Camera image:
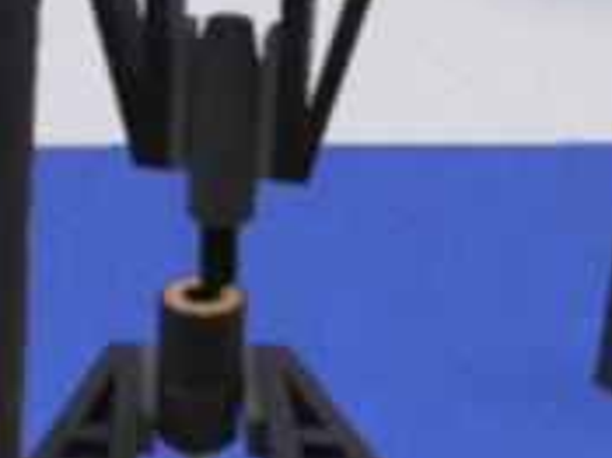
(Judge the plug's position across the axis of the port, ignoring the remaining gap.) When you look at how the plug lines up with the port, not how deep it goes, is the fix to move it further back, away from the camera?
No
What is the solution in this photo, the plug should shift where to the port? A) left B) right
A
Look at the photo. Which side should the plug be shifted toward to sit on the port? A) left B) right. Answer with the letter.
A
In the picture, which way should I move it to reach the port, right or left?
left
